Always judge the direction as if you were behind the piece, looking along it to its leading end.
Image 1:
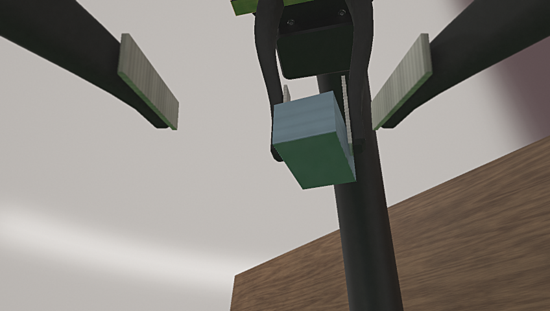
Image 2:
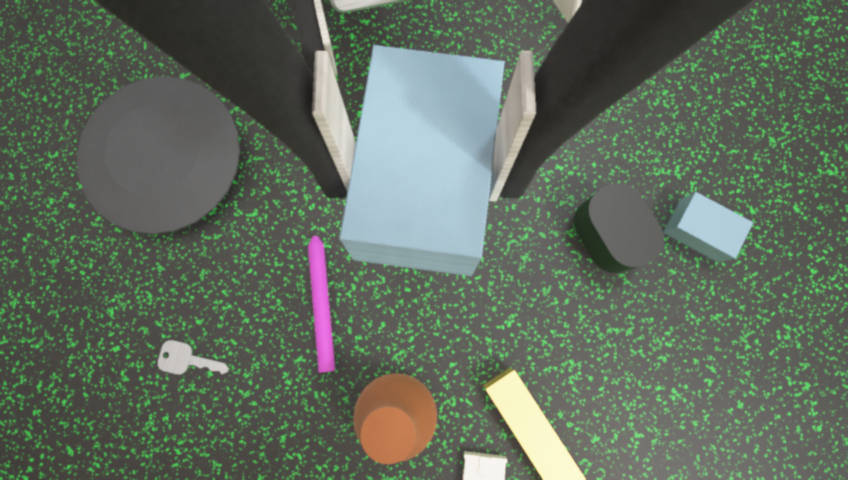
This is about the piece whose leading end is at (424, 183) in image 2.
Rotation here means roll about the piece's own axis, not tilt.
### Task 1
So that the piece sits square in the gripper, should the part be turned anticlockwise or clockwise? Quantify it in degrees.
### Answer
7.8° anticlockwise
